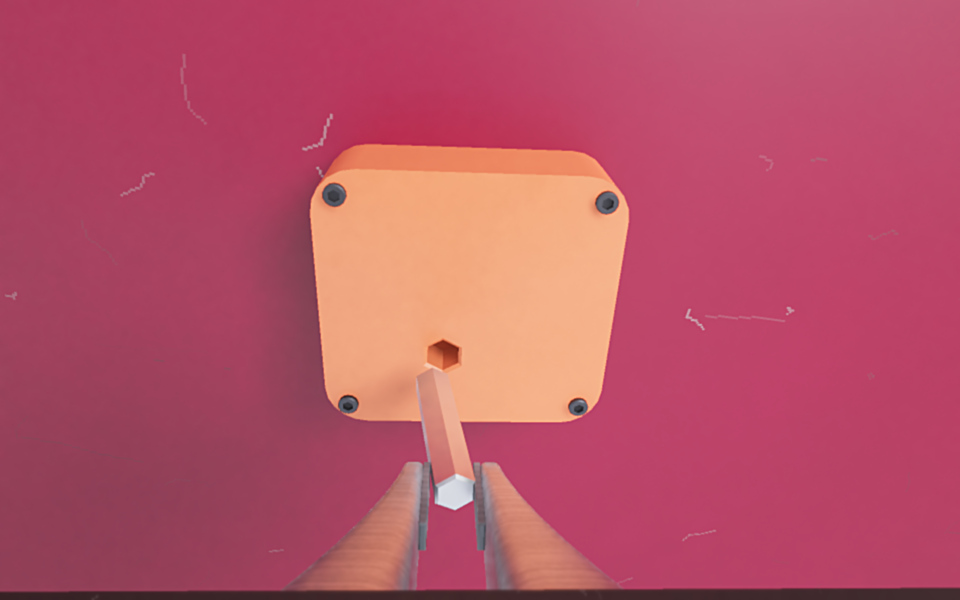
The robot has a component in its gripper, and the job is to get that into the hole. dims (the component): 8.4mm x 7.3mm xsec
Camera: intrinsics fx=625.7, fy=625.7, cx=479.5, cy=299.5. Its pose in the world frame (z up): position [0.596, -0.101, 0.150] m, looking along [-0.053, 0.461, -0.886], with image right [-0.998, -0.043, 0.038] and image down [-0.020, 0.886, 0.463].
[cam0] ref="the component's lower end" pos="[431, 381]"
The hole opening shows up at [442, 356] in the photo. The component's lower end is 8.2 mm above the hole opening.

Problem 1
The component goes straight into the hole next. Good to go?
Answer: Not yet. Swing the component's tail end 8° left and 2° away from the camera, pivoting on its tip. Shift the component 2.3 mm right and 1.7 mm towards the camera. Then guide it straight in.
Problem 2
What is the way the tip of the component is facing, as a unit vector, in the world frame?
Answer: [0.14, 0.04, -0.99]
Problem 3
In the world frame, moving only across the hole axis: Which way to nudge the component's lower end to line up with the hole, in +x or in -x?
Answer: -x
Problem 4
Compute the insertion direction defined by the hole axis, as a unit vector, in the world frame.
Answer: [0.00, 0.00, -1.00]
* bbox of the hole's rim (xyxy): [426, 342, 458, 371]
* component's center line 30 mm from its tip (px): [449, 466]
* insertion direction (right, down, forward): [-0.04, -0.46, 0.89]
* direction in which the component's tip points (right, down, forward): [-0.18, -0.43, 0.89]
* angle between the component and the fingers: 16°
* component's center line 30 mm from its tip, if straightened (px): [427, 472]
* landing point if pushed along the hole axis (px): [432, 362]
